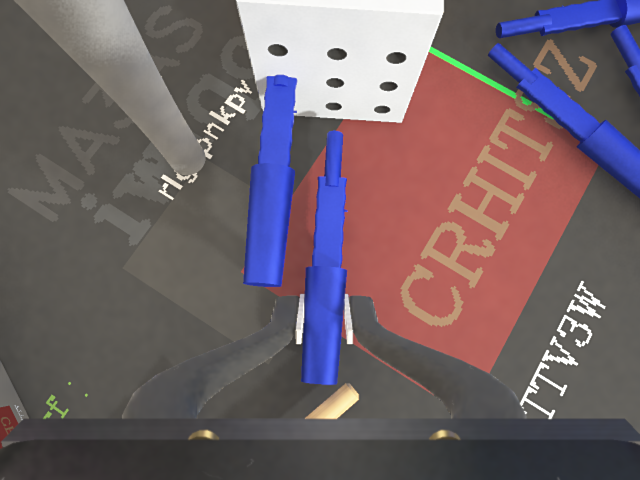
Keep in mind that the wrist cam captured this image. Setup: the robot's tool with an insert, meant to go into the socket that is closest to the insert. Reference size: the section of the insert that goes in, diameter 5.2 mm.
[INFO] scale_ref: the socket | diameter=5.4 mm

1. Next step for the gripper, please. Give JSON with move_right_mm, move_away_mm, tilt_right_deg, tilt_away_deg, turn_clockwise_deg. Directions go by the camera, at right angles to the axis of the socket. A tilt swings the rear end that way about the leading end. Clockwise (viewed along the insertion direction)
{"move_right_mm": -1.1, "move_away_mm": 0.7, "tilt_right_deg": 0, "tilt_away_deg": 0, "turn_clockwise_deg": 0}
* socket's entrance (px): (333, 106)
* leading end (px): (335, 134)
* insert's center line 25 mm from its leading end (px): (330, 210)
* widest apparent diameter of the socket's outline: 17 px
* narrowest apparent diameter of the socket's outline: 8 px
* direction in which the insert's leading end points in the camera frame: [0.07, -0.97, 0.22]
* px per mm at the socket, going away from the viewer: 1.5
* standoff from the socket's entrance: 9.9 mm
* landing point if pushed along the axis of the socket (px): (337, 105)
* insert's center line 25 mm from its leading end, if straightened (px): (330, 210)
